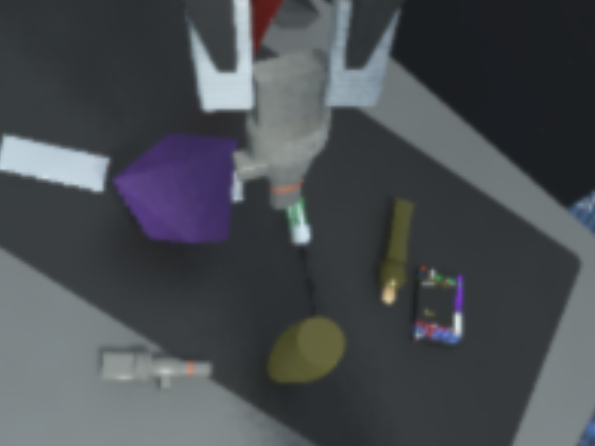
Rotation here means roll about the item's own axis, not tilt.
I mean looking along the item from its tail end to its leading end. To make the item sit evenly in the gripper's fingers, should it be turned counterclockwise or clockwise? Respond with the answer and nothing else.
clockwise
